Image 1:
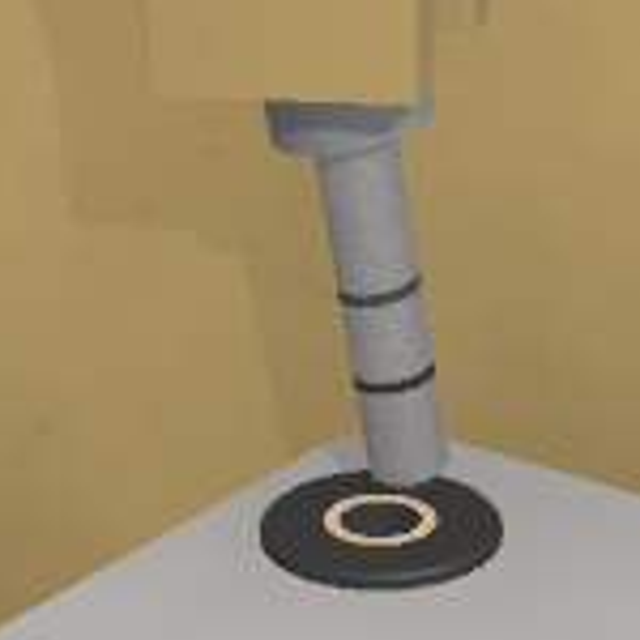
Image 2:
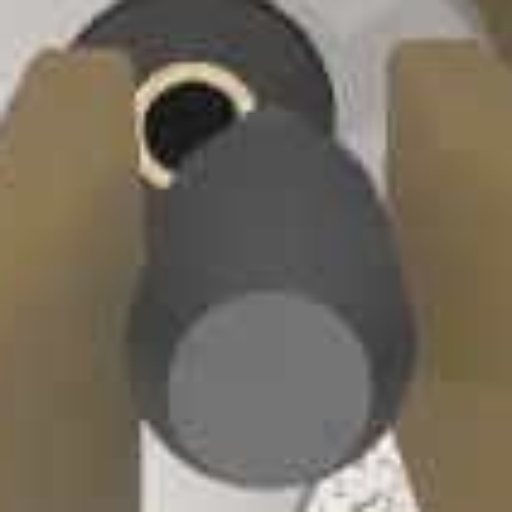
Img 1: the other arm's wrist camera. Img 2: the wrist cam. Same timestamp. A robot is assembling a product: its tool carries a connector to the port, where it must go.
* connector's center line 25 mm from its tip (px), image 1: (362, 186)
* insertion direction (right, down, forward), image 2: [0.09, -0.17, 0.98]
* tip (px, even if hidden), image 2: (270, 151)
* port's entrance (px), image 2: (192, 128)

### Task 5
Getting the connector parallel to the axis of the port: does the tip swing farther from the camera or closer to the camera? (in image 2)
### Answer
closer

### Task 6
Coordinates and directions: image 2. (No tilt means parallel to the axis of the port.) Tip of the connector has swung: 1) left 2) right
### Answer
2

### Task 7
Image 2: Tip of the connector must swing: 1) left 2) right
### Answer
1
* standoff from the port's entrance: 2 mm
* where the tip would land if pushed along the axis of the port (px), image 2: (268, 144)
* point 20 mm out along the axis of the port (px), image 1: (382, 282)
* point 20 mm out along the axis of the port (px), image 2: (208, 225)
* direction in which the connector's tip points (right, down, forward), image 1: [0.25, 0.81, 0.53]
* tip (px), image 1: (410, 475)
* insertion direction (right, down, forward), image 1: [0.09, 0.84, 0.53]
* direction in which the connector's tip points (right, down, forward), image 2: [0.17, -0.02, 0.98]
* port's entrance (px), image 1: (380, 519)
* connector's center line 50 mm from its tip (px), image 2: (270, 316)
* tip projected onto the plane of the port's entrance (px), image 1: (410, 493)

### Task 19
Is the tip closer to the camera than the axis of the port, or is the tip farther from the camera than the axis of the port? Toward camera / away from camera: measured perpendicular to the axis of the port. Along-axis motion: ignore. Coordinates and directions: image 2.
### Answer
farther

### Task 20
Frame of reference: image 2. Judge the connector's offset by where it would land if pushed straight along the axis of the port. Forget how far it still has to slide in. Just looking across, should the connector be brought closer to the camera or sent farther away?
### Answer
closer

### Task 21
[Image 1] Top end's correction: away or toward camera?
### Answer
away

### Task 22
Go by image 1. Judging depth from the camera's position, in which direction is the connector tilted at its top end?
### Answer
Toward the camera's position

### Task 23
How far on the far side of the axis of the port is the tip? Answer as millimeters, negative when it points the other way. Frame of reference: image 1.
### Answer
5

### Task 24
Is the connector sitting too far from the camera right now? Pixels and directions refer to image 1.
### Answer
Yes

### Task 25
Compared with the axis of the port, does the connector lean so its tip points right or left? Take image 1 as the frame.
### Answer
right

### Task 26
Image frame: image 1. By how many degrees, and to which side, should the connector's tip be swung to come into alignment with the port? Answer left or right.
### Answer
9 degrees, left
